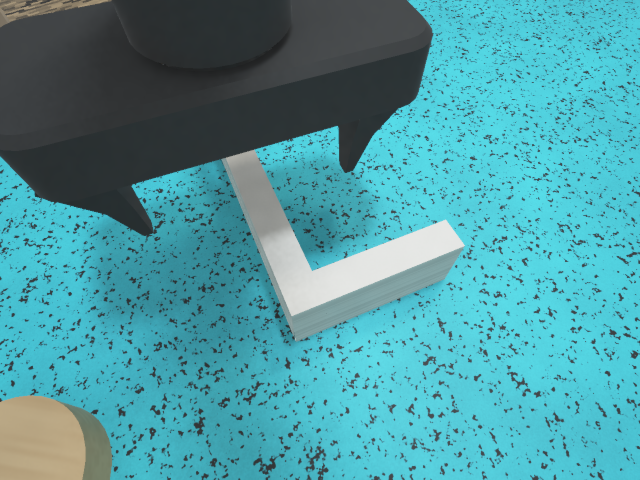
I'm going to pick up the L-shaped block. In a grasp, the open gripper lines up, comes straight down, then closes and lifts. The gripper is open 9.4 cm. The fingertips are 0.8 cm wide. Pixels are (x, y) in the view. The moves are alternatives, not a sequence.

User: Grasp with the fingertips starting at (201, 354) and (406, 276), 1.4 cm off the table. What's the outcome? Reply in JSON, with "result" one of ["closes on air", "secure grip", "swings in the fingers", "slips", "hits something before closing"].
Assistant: {"result": "hits something before closing"}

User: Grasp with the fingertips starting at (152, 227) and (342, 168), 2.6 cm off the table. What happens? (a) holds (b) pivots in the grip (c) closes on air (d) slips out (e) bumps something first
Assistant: a

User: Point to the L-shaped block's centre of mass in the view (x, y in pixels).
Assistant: (283, 207)
